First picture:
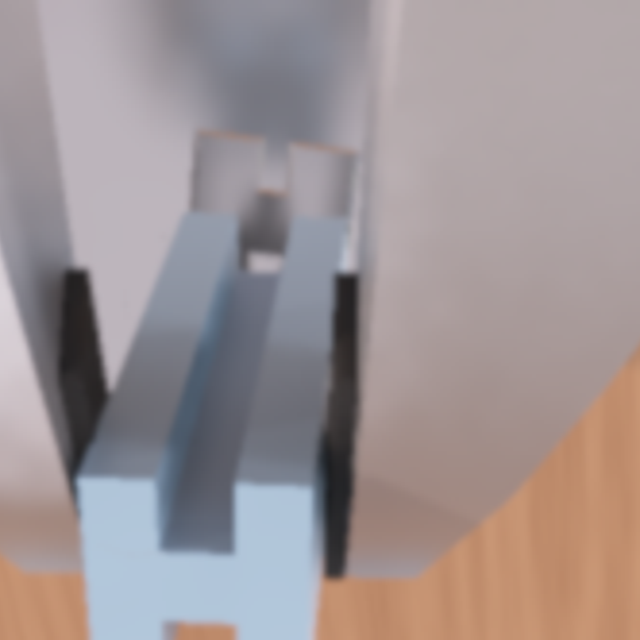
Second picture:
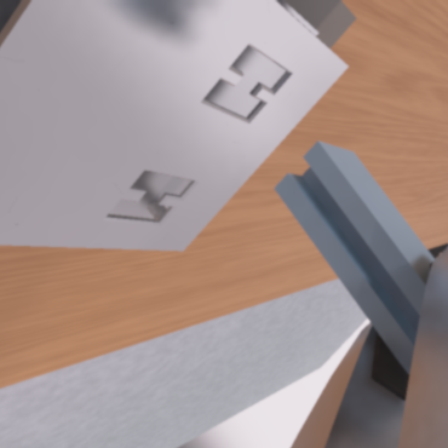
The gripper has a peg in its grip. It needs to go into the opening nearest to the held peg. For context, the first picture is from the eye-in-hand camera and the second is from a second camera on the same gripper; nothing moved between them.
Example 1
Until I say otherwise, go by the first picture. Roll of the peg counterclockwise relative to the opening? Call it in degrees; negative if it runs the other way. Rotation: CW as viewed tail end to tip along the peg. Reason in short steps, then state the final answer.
Across its tip, its midline runs from (186, 296) to (345, 302)
Matched to the opening, that would run from (186, 288) to (344, 310)
So it's rolled about 6° counterclockwise
Answer: +6
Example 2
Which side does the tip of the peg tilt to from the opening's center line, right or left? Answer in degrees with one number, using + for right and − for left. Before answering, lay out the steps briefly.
Tip at (265, 299)
50 mm back along its center line: (212, 525)
If it were straight, that would be at (253, 532)
The difference has a component of 41.3 px left
At about 13.13 px/mm, that's 41.3 / 13.13 = 3.1 mm
Its tail end leans asin(3.1 / 50) = 4° that way, so its tip points right
Answer: +4
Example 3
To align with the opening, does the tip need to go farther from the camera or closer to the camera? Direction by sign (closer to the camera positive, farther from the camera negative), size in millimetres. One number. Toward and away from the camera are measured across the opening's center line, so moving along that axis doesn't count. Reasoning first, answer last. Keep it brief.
The first picture: tip at (265, 299), opening at (269, 226)
The second picture: tip at (315, 169), opening at (249, 87)
Let g be the gap along the axis, d the offset away from the first picture's camera, and s the offset to the right in the first picture
s ≈ 0.0 mm
In the first picture it looks 6.7 mm out along the axis: 0.29 g + 0.96 d = 6.7
In the second picture it looks 22.5 mm out along the axis: 0.8 g + 0.57 d - 0.19 s = 22.5
Solving: g = 29.5 mm, d = -1.9 mm
Answer: -1.9
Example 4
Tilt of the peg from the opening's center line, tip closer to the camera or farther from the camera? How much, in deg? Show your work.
Tip at (265, 299)
50 mm back along its center line: (212, 525)
If it were straight, that would be at (253, 532)
The difference has a component of 4.0 px closer to the camera
At about 12.05 px/mm, that's 4.0 / 12.05 = 0.3 mm
Its tail end leans asin(0.3 / 50) = 0° that way
Answer: 0°
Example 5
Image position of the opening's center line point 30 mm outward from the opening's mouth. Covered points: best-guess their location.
(264, 321)
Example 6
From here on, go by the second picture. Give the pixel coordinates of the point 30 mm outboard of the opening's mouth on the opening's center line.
(320, 171)
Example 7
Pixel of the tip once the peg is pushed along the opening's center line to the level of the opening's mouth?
(243, 84)
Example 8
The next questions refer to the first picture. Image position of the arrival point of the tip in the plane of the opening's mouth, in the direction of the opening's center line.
(270, 207)
